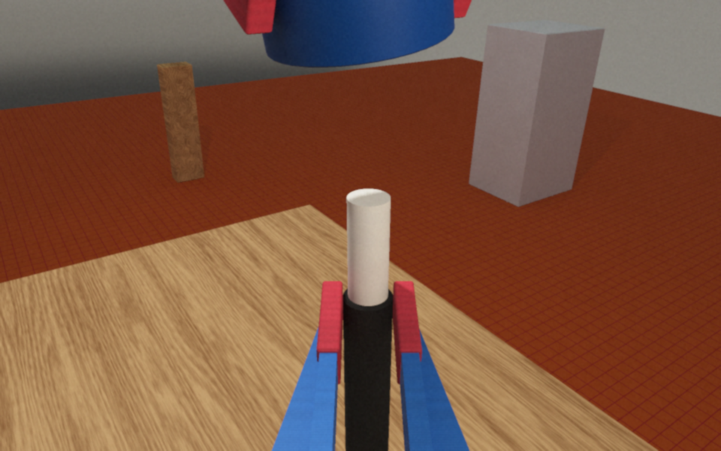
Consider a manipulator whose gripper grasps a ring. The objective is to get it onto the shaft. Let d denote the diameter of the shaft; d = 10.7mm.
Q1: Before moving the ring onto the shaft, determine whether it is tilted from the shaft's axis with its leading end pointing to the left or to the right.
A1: right
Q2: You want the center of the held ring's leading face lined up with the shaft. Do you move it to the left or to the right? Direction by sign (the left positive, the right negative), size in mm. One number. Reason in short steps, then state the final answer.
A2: Leading end at (359, 37), shaft at (368, 197)
Gap along the axis ≈ 37.5 mm
Pushed straight on, it lands at (359, 200)
Its miss has a component of 9.0 px to the left
Scale that way ≈ 4.12 px/mm
Offset = 9.0 / 4.12 = 2.2 mm
Final answer: -2.2
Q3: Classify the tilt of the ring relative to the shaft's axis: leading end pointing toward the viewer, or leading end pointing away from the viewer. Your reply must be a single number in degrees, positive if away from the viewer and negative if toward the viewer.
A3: 6
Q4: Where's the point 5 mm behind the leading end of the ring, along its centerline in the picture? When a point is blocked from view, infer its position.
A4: (356, 13)
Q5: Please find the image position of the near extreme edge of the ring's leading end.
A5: (360, 65)
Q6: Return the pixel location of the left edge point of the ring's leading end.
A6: (267, 49)
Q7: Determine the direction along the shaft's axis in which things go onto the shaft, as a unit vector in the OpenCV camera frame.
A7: [0.00, 0.89, 0.45]
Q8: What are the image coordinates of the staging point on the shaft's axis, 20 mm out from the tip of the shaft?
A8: (369, 117)
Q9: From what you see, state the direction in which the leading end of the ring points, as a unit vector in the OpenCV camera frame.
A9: [0.13, 0.84, 0.53]
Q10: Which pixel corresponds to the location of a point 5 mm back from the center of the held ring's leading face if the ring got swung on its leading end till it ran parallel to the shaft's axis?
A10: (359, 12)
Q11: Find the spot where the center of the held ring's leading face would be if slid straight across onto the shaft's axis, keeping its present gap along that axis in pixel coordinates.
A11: (369, 36)
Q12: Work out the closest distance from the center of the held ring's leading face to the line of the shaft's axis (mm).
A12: 2.8
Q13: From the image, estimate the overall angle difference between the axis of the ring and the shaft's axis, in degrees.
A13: 9
